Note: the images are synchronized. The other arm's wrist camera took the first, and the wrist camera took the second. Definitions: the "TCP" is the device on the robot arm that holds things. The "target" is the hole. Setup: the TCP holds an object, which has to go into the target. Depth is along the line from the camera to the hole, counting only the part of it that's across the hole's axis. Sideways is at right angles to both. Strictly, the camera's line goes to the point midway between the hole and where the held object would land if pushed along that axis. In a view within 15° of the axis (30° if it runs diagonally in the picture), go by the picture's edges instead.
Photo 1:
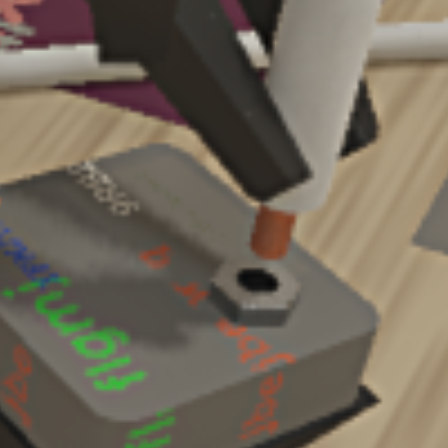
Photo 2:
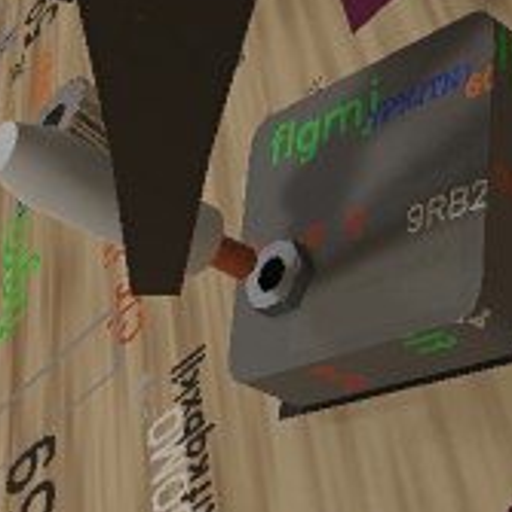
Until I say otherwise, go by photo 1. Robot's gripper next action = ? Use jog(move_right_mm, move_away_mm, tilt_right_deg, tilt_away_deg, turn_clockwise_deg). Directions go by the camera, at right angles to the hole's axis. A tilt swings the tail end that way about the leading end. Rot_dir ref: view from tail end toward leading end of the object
jog(-0.3, -0.2, 0, 0, 0)
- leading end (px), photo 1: [267, 252]
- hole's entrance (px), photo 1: [257, 281]
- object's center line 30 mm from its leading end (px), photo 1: [315, 66]
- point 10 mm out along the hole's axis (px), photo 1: [272, 224]
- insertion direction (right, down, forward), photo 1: [-0.15, 0.78, 0.60]
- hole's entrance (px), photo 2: [271, 274]
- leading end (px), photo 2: [248, 265]
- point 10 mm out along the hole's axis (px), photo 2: [226, 252]
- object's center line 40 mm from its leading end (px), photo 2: [48, 169]
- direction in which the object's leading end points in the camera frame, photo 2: [0.78, 0.25, 0.58]
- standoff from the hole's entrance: 5 mm
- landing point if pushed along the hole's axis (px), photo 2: [270, 276]
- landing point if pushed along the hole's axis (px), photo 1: [259, 280]
